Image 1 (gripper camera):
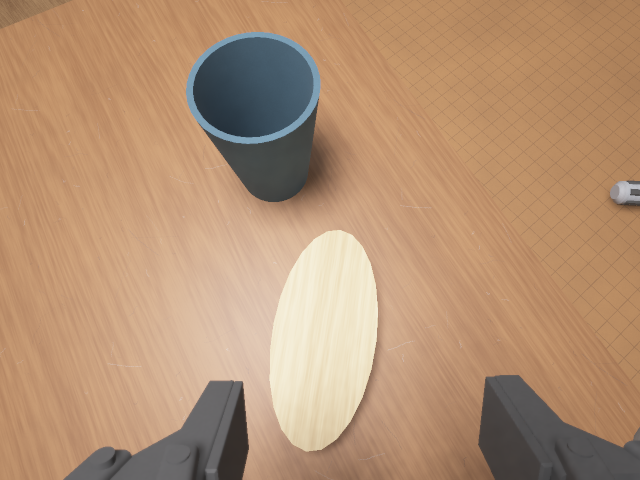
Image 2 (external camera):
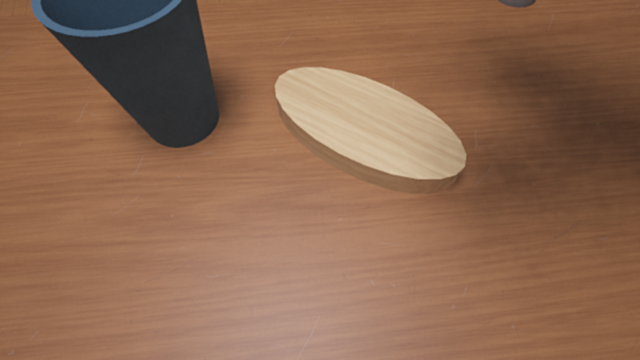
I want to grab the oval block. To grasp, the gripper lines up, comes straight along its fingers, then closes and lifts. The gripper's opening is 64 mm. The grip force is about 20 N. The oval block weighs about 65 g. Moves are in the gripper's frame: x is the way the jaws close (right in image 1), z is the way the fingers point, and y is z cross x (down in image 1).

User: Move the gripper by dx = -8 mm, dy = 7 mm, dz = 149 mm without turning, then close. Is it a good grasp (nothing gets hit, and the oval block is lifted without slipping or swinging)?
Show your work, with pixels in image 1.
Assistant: Open fingertips: [276, 259] and [378, 257]
Their height above the table: 16 mm
Way in: clear.
The fingers overlap it by 10 mm from their tips.
Width at the pads: 53 mm
Once gripped, the pads press on it about 20° from head-on.
Weight: about 65 g
Center of mass: [324, 333]
The pads can hold that.
Answer: Yes.
